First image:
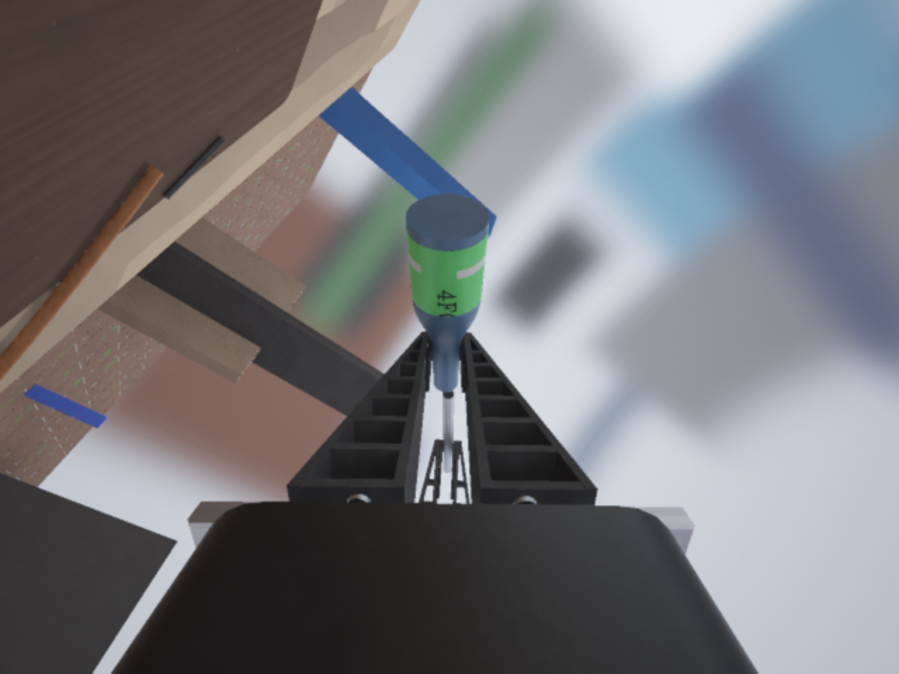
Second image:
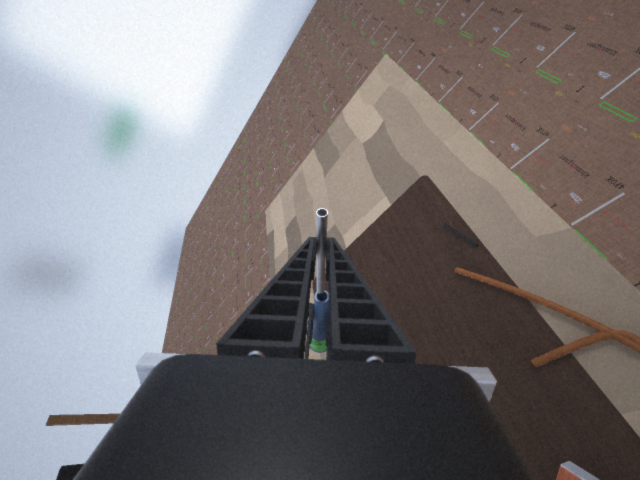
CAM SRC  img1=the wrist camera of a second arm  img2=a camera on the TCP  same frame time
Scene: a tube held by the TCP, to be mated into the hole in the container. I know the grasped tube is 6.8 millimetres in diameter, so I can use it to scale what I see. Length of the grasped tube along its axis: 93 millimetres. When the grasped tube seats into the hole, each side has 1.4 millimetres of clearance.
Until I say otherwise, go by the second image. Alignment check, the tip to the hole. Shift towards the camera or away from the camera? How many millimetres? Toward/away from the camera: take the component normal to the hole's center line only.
away, 0.4 mm
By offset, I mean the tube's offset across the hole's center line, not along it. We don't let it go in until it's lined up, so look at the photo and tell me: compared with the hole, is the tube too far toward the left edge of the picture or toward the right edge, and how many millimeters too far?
Toward the left edge, 1.6 mm
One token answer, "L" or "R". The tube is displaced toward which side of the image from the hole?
L
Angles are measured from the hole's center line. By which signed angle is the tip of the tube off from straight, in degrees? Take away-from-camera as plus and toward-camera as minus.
+2°
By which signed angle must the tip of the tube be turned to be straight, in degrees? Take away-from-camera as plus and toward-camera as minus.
-2°
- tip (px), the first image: (448, 394)
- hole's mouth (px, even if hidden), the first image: (445, 381)
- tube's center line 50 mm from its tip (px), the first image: (448, 439)
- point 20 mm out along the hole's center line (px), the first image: (445, 402)
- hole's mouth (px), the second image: (322, 296)
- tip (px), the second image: (320, 290)
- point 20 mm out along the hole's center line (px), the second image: (322, 283)
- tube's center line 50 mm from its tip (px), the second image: (321, 255)
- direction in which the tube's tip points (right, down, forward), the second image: [-0.01, 0.62, 0.78]
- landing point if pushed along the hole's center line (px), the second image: (320, 296)
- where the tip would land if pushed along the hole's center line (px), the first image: (448, 382)
